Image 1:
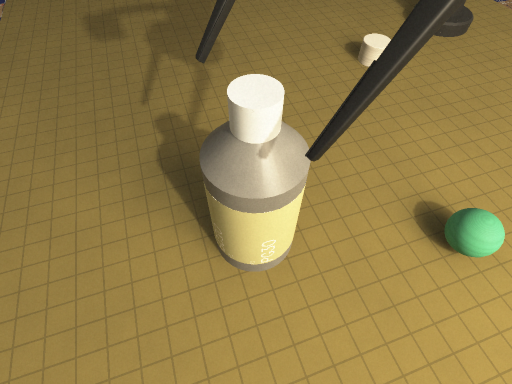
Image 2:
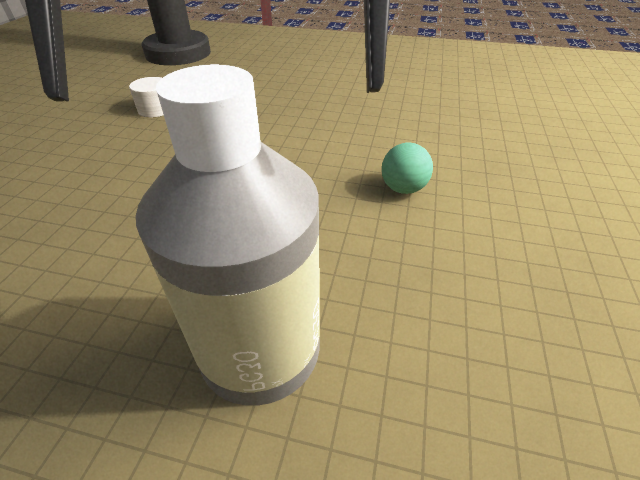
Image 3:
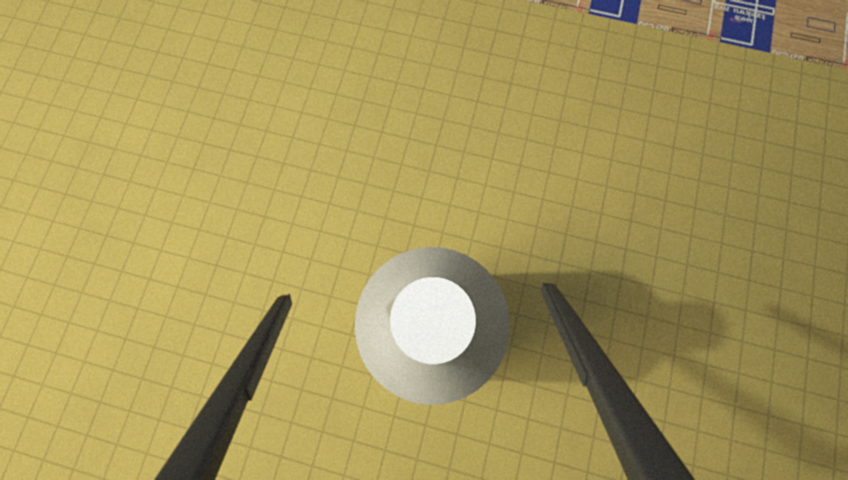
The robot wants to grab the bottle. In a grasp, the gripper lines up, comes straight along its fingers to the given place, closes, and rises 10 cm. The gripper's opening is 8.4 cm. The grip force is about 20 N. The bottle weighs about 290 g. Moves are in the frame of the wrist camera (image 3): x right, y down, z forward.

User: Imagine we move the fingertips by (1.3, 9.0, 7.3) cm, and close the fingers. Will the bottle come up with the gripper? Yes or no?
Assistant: No

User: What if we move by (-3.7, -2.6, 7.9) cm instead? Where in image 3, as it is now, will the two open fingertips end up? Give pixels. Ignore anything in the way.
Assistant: (267, 227) and (428, 220)

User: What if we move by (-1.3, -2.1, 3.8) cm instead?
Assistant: (288, 236) and (485, 227)

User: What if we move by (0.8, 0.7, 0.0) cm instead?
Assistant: (316, 320) and (566, 309)

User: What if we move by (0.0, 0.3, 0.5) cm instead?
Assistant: (296, 304) and (537, 293)

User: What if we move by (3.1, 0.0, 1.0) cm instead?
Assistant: (387, 294) and (622, 284)

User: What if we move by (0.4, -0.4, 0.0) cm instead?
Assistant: (303, 285) and (553, 274)

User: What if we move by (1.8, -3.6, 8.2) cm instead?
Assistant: (374, 208) and (534, 200)

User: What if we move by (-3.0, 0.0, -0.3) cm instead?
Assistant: (199, 300) and (454, 288)
